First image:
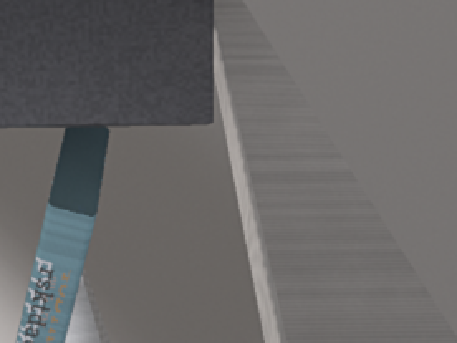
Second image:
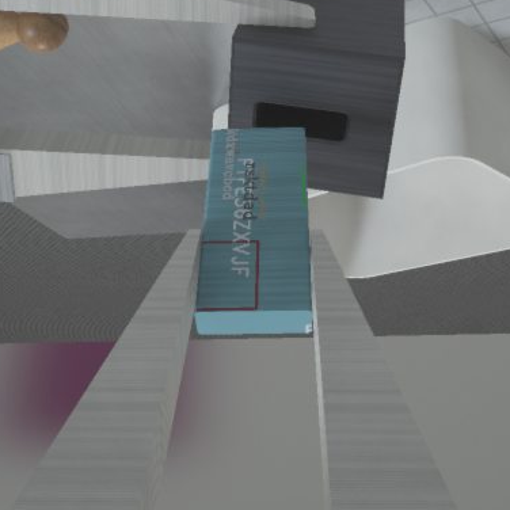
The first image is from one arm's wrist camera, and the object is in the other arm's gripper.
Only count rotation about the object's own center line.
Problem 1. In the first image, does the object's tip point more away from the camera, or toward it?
Toward
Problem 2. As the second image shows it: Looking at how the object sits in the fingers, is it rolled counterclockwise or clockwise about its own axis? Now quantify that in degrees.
Counterclockwise, 2 degrees
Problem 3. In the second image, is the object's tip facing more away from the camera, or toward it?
Away
